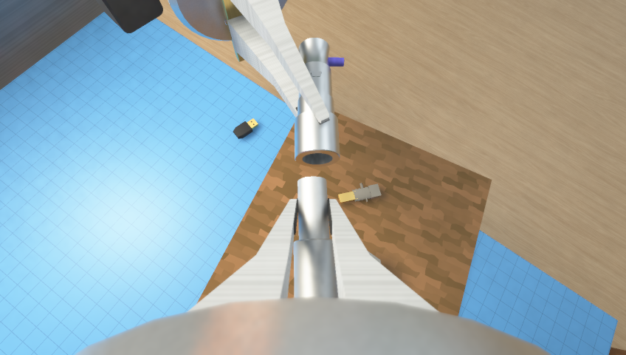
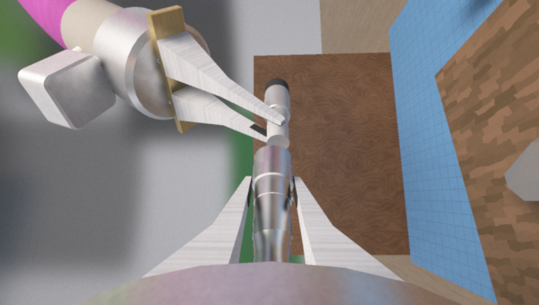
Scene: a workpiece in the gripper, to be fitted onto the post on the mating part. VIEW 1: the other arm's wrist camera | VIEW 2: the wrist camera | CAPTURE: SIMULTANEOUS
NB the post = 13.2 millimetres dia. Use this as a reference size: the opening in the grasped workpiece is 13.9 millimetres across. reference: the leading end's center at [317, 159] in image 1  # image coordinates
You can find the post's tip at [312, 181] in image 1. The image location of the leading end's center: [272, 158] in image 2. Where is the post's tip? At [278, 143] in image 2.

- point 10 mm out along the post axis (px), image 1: [311, 160]
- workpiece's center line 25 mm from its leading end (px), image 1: [315, 111]
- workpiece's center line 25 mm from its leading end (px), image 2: [272, 195]
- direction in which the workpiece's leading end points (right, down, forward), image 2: [0.01, -0.70, 0.72]
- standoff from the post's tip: 9.6 mm
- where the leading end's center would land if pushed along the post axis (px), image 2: [272, 146]
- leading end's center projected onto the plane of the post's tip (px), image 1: [318, 178]
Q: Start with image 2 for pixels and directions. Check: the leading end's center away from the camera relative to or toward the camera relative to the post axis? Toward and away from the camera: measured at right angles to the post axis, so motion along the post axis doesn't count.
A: away
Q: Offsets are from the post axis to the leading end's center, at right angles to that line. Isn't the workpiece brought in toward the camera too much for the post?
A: No
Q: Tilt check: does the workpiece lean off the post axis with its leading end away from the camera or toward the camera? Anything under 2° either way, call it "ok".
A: ok
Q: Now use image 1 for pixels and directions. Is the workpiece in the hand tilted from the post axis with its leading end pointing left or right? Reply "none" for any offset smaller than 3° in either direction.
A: none
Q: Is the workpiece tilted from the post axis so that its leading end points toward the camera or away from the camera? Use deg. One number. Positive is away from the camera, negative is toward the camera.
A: 0
